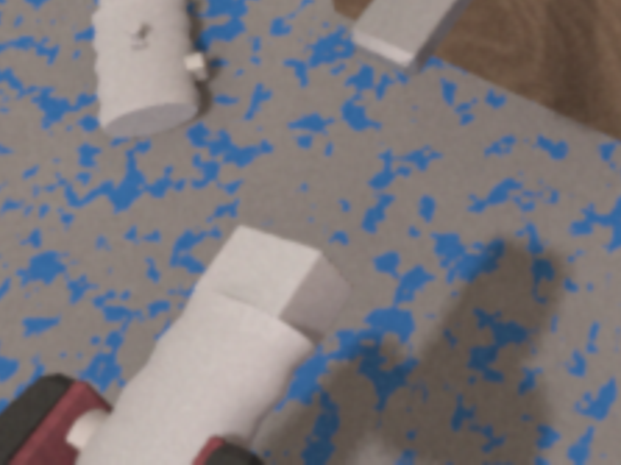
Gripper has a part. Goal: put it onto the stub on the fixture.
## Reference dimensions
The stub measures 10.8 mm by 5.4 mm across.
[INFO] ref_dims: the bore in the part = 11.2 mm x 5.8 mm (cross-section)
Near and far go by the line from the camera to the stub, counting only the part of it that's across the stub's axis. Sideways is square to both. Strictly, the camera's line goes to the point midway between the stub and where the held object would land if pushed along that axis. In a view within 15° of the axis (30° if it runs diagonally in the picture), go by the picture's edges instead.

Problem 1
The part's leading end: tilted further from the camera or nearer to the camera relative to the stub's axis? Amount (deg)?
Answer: nearer, 2°
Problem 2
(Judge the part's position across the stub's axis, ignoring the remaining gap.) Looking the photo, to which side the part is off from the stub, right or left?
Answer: Right
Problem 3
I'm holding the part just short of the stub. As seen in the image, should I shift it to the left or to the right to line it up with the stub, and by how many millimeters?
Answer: To the left, 6.9 mm
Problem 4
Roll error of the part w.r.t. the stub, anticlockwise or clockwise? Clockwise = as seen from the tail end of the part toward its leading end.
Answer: anticlockwise
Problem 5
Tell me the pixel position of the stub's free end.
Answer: (379, 58)
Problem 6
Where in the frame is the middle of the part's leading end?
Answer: (297, 255)
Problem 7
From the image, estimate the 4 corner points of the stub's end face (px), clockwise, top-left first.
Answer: (349, 37), (406, 63), (409, 79), (353, 53)
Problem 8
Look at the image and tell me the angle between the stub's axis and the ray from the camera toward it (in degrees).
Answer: 67°
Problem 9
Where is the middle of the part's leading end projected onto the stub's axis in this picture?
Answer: (250, 230)
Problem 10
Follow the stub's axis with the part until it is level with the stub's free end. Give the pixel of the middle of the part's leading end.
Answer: (422, 80)
